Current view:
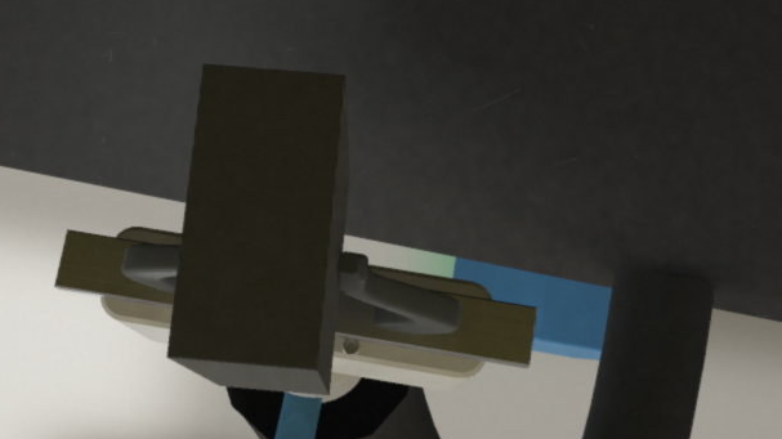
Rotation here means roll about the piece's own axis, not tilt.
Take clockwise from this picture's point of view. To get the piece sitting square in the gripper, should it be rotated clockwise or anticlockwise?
Clockwise
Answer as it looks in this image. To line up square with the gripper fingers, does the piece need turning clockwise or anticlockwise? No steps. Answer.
Clockwise
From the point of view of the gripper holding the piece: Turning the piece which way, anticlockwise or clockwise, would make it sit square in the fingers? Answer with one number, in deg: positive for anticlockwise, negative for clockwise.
5
